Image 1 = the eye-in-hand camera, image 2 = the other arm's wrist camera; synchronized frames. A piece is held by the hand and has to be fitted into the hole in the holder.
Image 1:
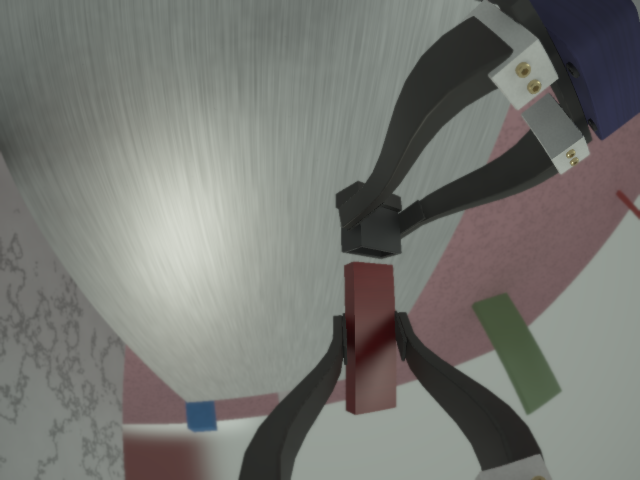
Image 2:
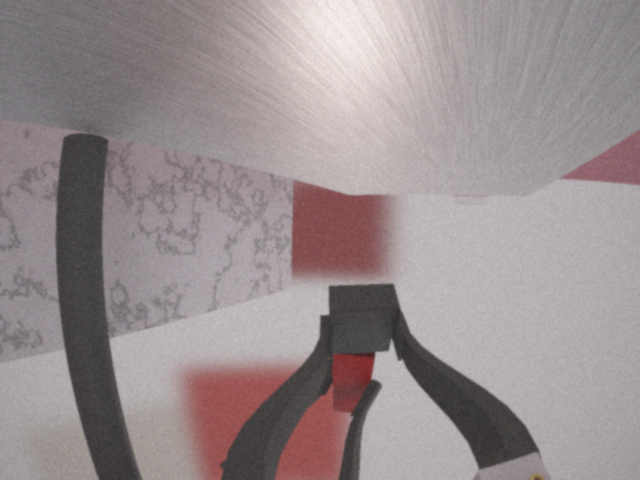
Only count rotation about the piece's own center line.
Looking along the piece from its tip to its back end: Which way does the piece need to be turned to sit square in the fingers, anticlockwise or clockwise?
Clockwise

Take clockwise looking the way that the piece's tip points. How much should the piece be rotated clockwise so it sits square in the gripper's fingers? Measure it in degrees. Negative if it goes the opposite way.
-27

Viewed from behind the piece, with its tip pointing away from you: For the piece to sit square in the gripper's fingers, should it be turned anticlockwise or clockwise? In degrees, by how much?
Anticlockwise, 27°
